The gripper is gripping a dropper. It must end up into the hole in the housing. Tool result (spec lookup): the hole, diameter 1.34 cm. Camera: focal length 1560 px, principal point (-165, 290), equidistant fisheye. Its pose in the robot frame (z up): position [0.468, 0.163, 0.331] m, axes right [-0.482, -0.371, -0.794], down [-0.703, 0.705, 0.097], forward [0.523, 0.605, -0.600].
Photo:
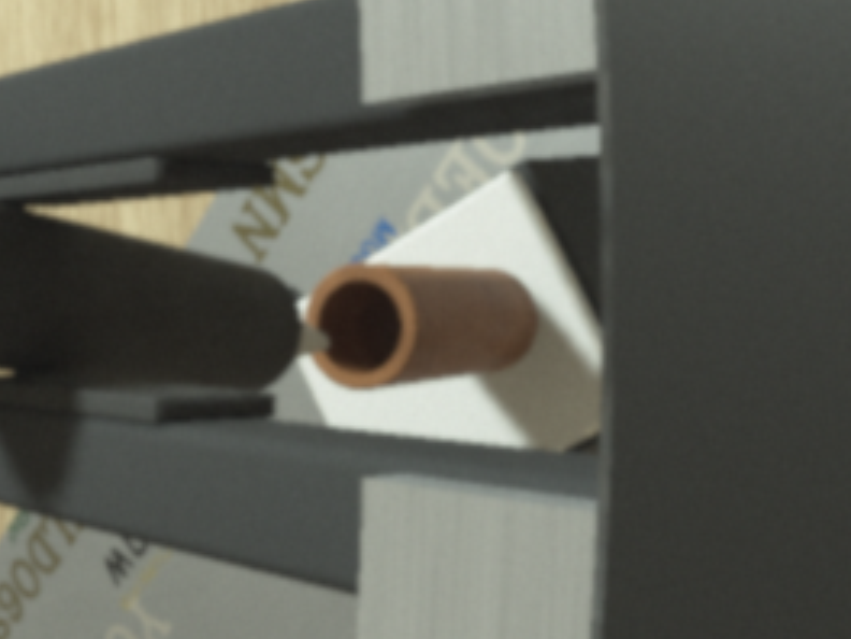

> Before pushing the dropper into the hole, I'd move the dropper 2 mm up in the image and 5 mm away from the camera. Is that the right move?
No. Swing the dropper's back end 6 degrees down in the image, pivoting on its tip. Then make that move, and slide it straight in.
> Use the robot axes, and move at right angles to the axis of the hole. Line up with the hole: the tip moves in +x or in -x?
+x
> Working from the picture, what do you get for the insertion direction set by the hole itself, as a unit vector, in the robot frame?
[0.06, 0.19, -0.98]
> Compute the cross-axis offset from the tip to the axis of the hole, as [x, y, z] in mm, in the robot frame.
[4.8, 2.6, 0.8]
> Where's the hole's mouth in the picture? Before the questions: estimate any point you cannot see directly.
(359, 326)
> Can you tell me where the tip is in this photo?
(322, 343)
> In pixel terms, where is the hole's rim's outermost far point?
(316, 329)
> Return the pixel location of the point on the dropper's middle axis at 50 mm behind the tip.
(117, 307)
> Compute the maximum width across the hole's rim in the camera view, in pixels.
95 px
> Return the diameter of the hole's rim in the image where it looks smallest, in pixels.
85 px
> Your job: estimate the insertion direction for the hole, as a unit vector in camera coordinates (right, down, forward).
[0.68, 0.00, 0.73]
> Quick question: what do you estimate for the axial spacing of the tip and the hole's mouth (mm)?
24 mm
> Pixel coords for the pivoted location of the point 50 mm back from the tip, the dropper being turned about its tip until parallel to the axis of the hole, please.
(109, 357)
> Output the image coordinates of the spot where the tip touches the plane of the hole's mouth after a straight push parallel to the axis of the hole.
(393, 338)
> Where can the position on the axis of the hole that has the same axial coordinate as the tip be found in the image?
(284, 330)
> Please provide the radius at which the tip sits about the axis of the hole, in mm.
6 mm
